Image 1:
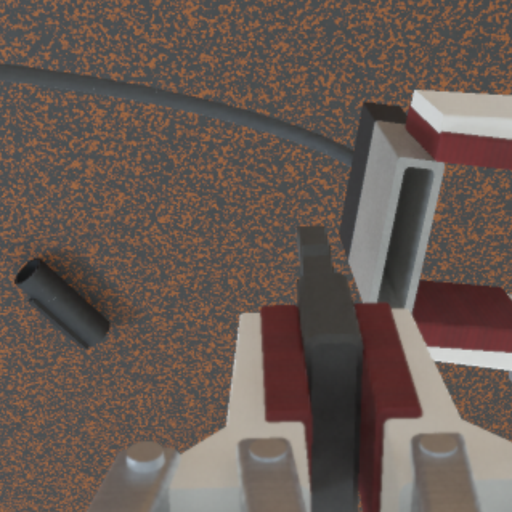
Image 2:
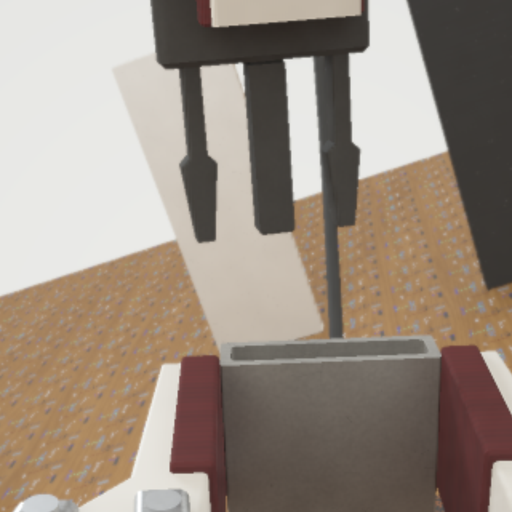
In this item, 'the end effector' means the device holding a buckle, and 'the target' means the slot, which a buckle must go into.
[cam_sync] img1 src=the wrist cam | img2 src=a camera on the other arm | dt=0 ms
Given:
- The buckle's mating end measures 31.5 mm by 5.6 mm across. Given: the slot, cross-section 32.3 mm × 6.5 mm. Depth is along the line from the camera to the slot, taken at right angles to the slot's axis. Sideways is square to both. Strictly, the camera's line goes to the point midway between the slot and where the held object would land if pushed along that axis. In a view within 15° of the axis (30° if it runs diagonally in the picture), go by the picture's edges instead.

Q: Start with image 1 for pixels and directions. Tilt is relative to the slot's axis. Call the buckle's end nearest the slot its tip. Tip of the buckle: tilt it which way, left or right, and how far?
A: 2° to the left

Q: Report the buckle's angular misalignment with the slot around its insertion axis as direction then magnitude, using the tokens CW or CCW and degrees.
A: CCW 9

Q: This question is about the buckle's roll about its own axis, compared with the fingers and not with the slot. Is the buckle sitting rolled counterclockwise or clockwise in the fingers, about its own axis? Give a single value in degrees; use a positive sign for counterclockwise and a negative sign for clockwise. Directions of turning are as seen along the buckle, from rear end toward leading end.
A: 0

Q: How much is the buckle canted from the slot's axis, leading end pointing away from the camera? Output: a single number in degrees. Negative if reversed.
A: -1
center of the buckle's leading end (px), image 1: [310, 292]
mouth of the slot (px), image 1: [404, 241]
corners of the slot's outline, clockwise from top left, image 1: [405, 166], [435, 169], [404, 311], [375, 308]
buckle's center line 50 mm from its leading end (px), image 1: [331, 428]
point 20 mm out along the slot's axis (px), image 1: [423, 277]
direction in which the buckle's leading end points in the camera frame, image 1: [-0.03, -0.47, 0.88]
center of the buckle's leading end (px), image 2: [275, 230]
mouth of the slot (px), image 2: [328, 349]
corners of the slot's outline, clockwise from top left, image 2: [230, 346], [422, 339], [429, 353], [230, 361]
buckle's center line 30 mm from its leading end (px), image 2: [263, 55]
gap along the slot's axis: 15 mm
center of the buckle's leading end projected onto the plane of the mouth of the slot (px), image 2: [277, 309]
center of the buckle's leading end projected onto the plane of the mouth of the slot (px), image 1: [303, 264]
